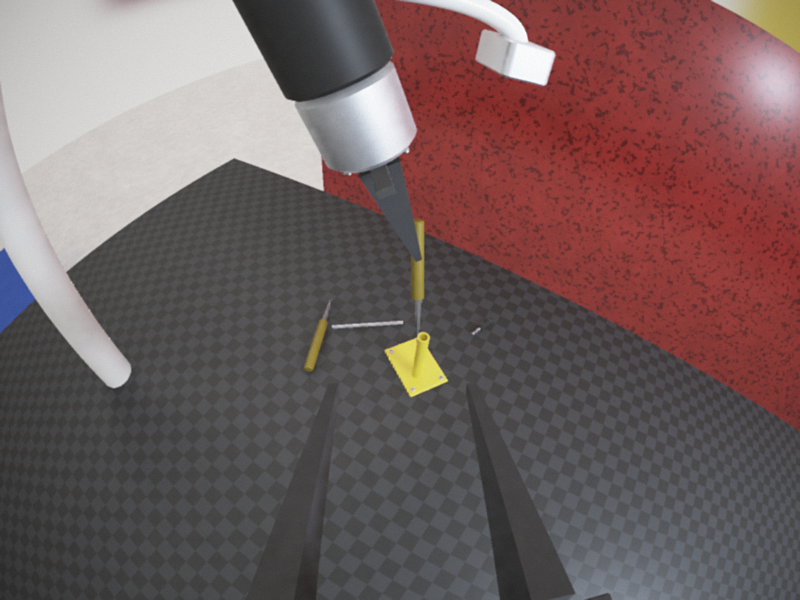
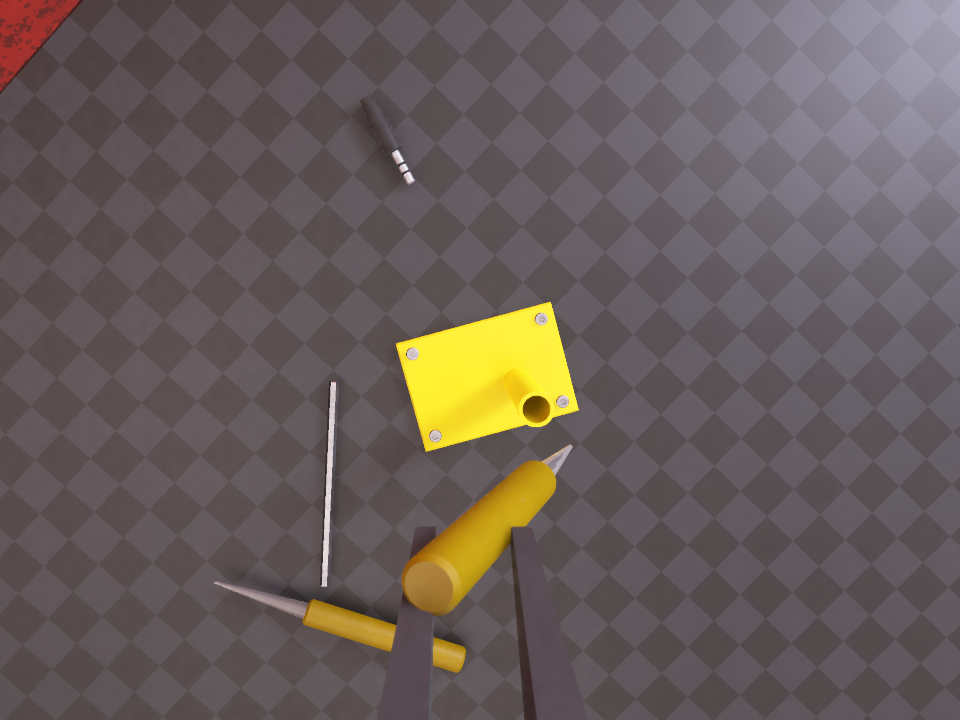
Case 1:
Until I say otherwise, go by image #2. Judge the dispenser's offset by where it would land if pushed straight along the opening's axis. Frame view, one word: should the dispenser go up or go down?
up

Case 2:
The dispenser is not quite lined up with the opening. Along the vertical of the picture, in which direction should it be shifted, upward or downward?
Upward

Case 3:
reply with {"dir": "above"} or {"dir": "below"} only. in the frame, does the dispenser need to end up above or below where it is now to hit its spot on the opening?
{"dir": "above"}

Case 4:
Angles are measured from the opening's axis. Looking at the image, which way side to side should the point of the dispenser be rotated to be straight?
Left

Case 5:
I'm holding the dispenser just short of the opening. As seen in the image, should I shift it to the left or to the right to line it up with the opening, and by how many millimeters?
To the left, 8 mm

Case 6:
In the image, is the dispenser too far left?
No
